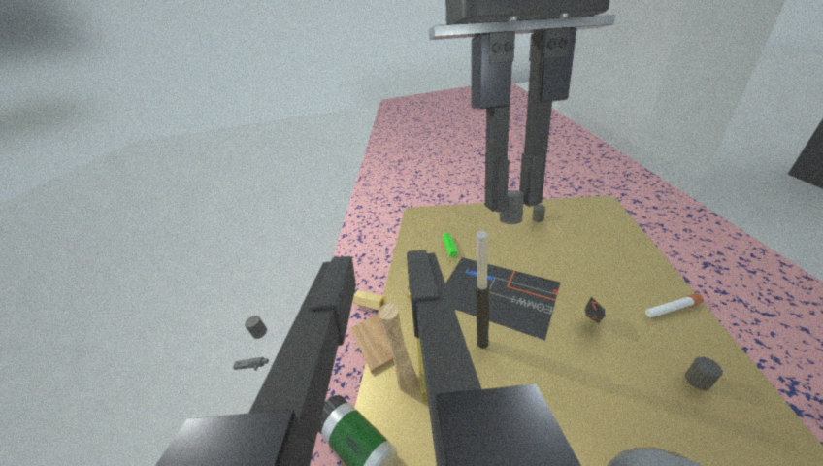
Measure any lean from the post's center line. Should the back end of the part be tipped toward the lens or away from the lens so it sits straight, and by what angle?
Toward the lens, 13.2°
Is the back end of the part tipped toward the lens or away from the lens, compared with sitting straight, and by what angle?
Away from the lens, 13.2°
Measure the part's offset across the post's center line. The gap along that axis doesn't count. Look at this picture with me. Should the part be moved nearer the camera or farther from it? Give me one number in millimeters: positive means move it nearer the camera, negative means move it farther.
+17.9 mm
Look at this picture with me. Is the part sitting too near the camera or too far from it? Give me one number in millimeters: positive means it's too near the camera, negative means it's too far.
-17.9 mm
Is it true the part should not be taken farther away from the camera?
Yes
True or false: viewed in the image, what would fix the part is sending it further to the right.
False
